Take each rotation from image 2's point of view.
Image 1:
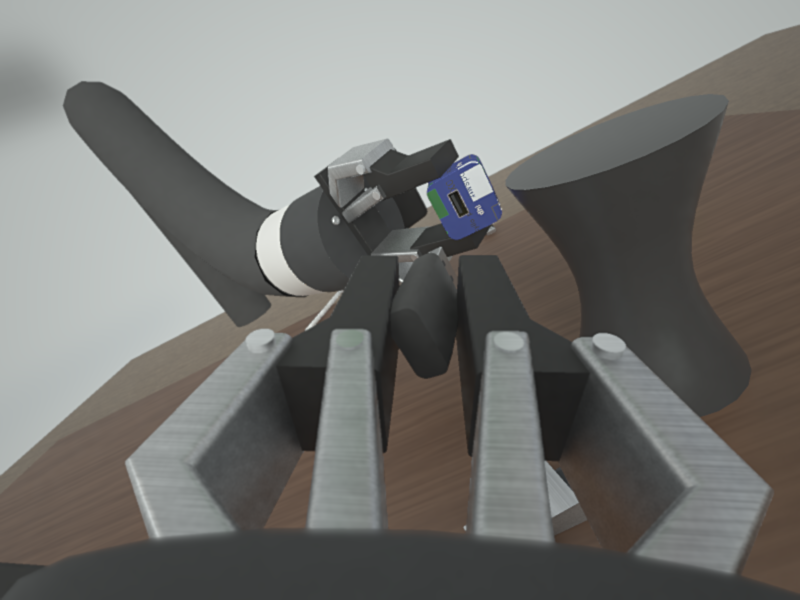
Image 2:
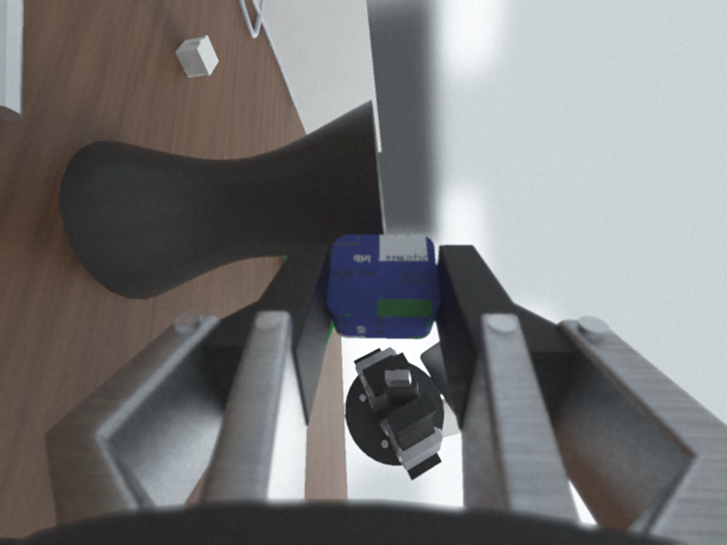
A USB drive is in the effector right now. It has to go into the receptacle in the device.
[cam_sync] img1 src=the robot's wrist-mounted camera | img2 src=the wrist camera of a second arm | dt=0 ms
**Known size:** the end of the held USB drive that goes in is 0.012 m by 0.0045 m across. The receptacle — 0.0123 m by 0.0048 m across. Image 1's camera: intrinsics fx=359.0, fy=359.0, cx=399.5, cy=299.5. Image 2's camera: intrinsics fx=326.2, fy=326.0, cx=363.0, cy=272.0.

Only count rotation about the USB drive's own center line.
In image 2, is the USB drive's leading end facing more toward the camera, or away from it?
toward

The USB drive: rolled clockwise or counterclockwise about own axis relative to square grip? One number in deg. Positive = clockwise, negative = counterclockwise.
28

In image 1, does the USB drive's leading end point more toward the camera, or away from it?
away

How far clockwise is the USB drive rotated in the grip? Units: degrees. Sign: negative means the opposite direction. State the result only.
28
